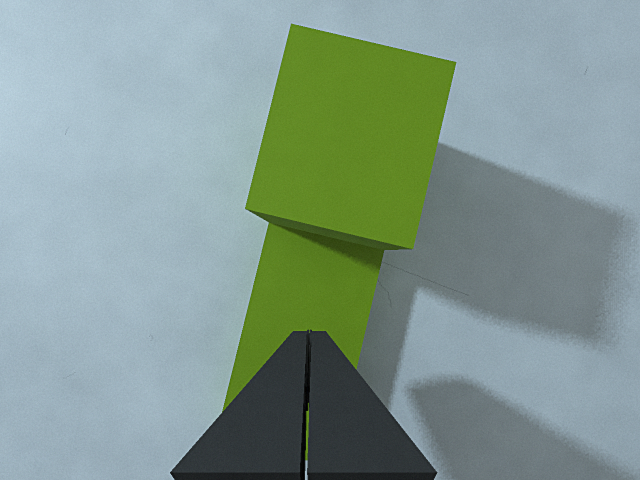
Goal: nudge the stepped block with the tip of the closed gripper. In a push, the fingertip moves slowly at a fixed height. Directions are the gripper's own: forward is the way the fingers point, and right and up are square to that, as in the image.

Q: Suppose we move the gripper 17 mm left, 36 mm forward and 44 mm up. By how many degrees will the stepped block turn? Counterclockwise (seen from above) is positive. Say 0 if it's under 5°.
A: -13

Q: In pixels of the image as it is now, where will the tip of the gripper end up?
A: (265, 191)

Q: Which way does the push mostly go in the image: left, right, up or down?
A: up

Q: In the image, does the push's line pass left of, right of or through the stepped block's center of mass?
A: Left of it
